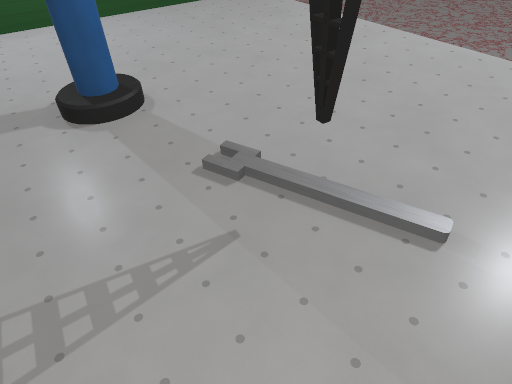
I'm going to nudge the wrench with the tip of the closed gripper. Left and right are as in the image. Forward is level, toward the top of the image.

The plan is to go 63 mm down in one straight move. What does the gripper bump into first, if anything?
The wrench
